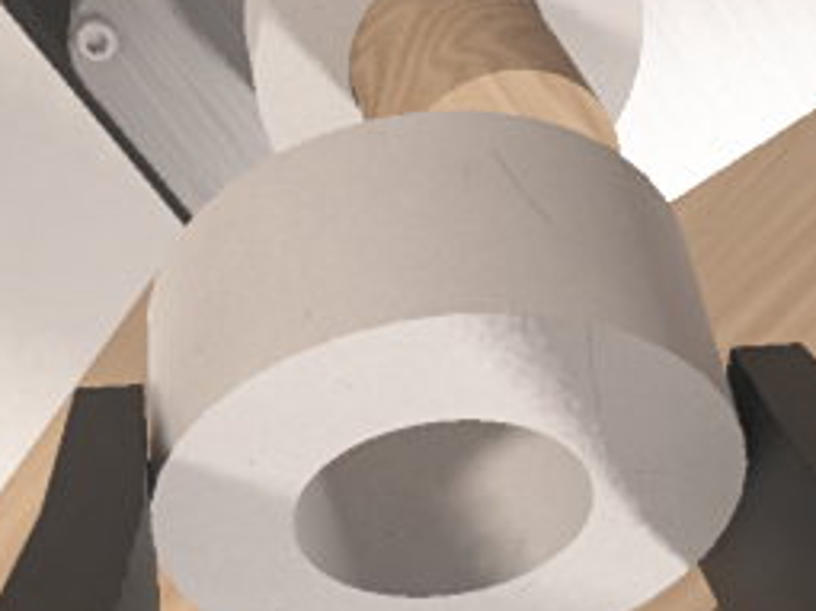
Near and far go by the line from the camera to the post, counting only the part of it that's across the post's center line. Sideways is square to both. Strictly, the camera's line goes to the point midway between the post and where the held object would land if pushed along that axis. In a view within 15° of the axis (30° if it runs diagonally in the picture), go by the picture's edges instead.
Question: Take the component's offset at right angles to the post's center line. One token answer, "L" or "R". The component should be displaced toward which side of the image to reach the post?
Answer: R
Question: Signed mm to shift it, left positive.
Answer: -13 mm
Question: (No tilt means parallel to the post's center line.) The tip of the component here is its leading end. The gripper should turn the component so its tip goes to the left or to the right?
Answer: So the tip goes to the left.
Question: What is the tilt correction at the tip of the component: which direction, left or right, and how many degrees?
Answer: Left, 8°
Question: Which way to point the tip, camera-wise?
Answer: Away from the camera.
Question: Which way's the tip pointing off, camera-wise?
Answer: Toward the camera.
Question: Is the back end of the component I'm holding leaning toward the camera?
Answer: No.
